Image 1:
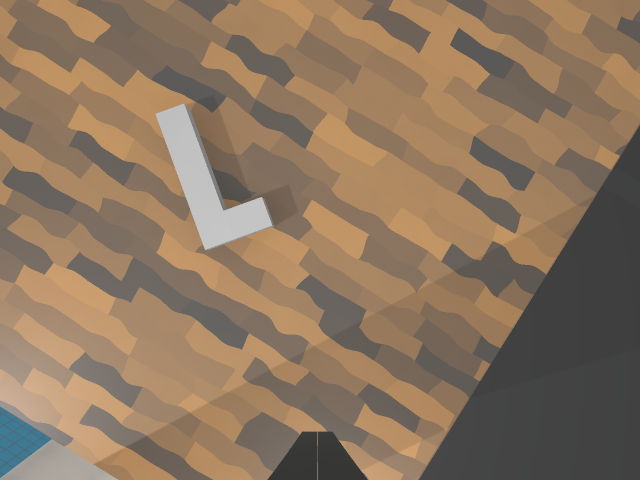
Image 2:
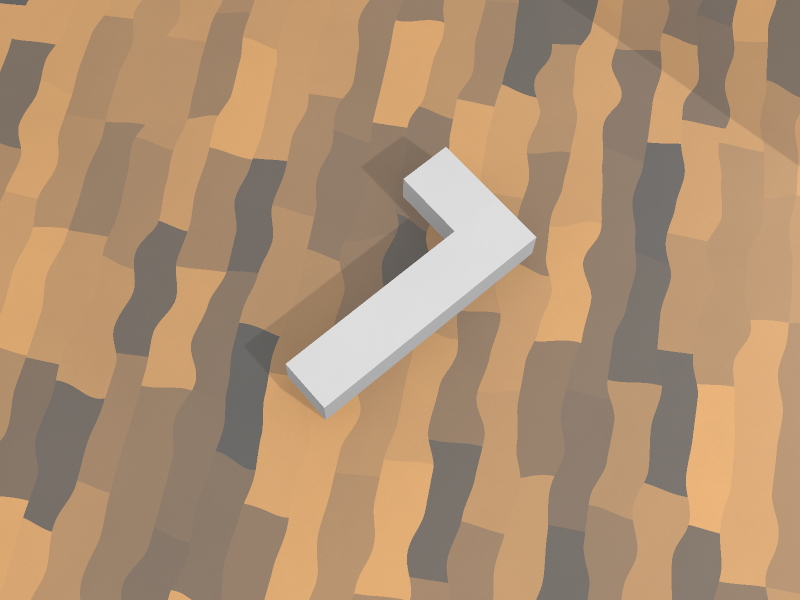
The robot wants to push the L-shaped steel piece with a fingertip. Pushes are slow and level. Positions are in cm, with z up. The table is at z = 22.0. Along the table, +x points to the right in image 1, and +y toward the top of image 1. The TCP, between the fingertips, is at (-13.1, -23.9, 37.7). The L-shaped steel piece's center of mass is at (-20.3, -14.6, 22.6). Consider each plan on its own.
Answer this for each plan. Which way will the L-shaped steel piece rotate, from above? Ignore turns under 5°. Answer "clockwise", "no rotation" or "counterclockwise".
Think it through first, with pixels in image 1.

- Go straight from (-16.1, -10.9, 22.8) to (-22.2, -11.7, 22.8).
Center of mass: (209, 187)
Path: (271, 129) to (178, 142)
Looking along the push, its line passes 3.2 cm right of the center of mass.
Pushing on the right turns it counterclockwise.
Answer: counterclockwise

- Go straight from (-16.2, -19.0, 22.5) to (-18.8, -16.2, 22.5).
Center of mass: (209, 187)
Path: (271, 253) to (231, 211)
Looking along the push, its line passes 0.1 cm left of the center of mass.
That leaves almost no lever to turn it.
Answer: no rotation

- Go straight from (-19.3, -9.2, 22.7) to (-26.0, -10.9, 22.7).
Center of mass: (209, 187)
Path: (223, 104) to (120, 129)
Looking along the push, its line passes 5.1 cm right of the center of mass.
Pushing on the right turns it counterclockwise.
Answer: counterclockwise

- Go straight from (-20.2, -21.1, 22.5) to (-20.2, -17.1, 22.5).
Center of mass: (209, 187)
Path: (211, 284) to (210, 224)
The line of the push goes through the center of mass.
That leaves almost no lever to turn it.
Answer: no rotation

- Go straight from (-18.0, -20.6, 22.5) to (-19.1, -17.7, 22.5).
Center of mass: (209, 187)
Path: (243, 277) to (227, 233)
Looking along the push, its line passes 0.1 cm right of the center of mass.
That leaves almost no lever to turn it.
Answer: no rotation
